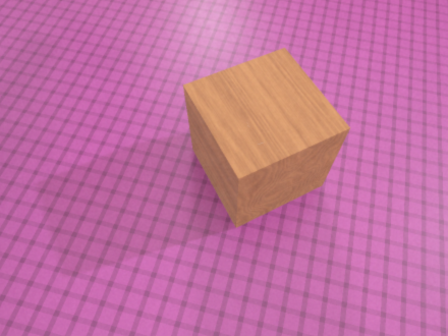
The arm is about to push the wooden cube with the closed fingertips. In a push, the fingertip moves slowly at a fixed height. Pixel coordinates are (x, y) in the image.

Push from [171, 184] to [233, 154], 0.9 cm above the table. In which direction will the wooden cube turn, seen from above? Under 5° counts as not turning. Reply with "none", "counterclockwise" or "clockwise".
clockwise
